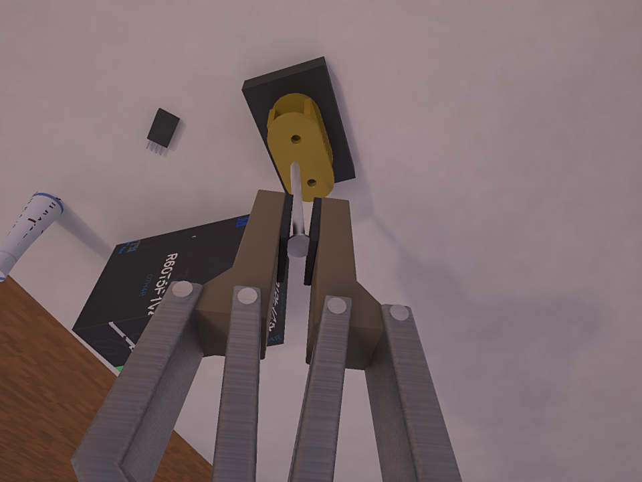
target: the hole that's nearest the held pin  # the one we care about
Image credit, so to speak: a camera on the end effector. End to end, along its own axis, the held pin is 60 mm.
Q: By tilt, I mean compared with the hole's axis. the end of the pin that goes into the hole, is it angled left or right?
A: left
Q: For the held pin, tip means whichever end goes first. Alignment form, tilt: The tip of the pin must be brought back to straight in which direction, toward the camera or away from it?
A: The tip must be brought back 6.5° toward the camera.
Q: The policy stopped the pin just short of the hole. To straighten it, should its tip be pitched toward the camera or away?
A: Its tip should be pitched toward the camera.
